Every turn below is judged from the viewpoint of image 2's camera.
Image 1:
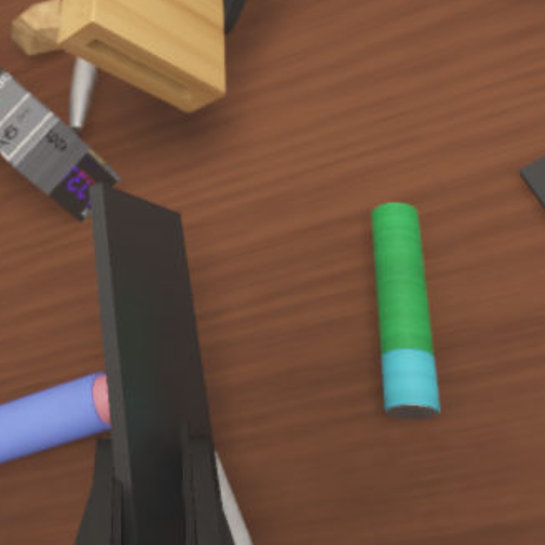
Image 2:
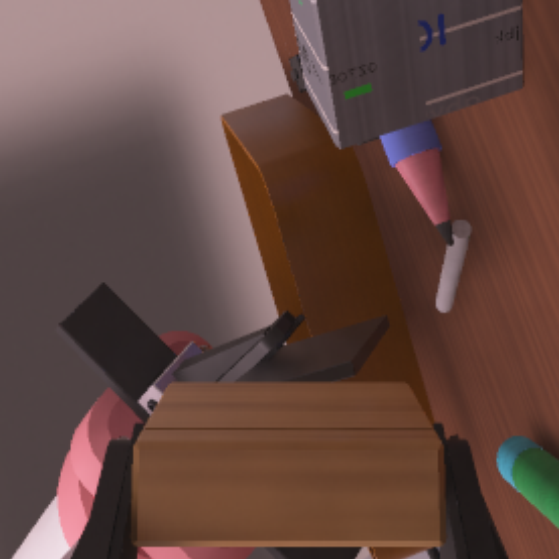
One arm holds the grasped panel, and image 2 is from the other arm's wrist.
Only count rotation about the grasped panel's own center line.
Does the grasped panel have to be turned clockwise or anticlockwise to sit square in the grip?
Anticlockwise

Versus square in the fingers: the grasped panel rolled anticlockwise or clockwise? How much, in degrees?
Clockwise, 30.0°
